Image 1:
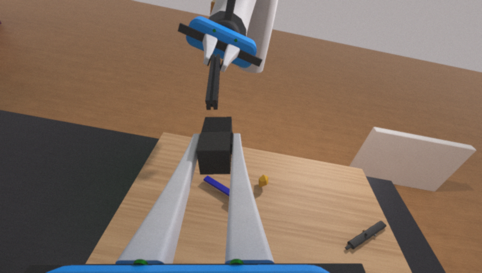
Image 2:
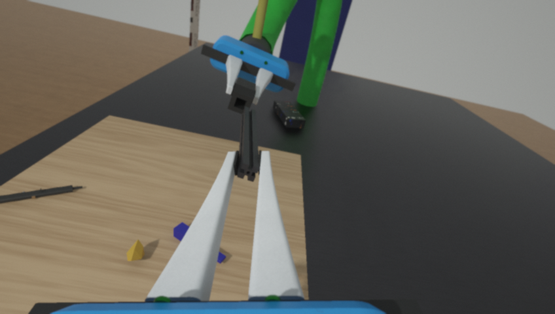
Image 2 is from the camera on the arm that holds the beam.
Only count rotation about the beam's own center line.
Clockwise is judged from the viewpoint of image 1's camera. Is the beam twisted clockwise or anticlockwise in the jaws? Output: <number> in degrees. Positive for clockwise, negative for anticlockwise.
-25
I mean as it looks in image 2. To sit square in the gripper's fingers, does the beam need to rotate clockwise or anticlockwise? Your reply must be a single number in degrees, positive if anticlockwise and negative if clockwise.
25
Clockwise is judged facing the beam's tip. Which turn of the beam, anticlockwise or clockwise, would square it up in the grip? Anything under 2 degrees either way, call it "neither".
Clockwise
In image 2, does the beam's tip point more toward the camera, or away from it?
Away
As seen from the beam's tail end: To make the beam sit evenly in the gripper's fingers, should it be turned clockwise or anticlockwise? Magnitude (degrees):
25 degrees anticlockwise
